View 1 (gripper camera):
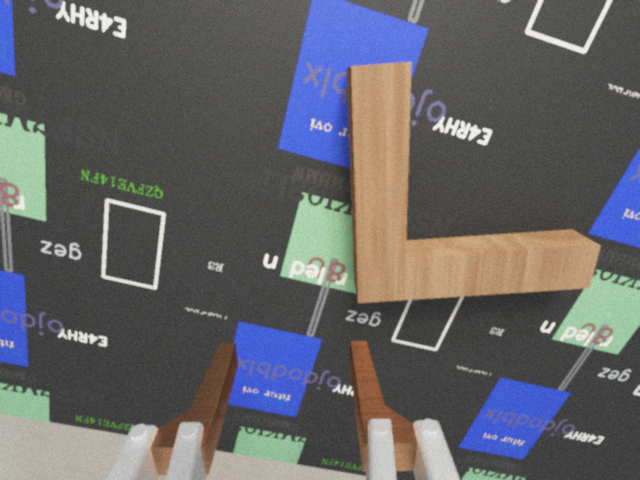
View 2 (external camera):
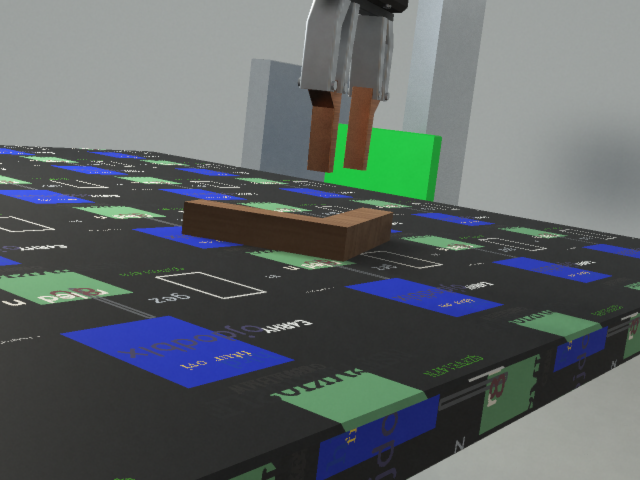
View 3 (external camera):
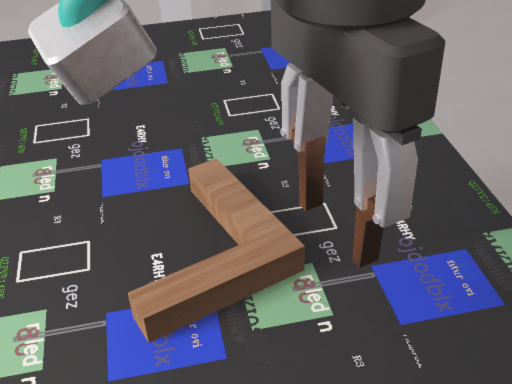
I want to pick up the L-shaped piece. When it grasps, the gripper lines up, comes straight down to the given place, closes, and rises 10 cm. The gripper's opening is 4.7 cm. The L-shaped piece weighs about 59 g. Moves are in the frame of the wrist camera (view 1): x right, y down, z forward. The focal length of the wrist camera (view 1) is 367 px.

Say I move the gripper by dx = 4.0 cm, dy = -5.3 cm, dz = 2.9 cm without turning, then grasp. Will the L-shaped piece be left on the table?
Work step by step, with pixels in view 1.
Open fingertips: [330, 229] and [425, 227]
Their height above the table: 0.9 cm
Way in: clear.
The fingers overlap it by 1.2 cm from their tips.
Width at the pads: 2.3 cm
Once gripped, the pads press on it head-on.
Weight: about 59 g
Center of mass: [432, 226], 2.7 cm horizontally from the middle of where it's gripped
The pads can hold that.
Answer: No.

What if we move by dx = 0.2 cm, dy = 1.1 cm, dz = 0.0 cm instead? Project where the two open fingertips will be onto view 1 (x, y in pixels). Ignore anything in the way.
[242, 380] and [354, 378]
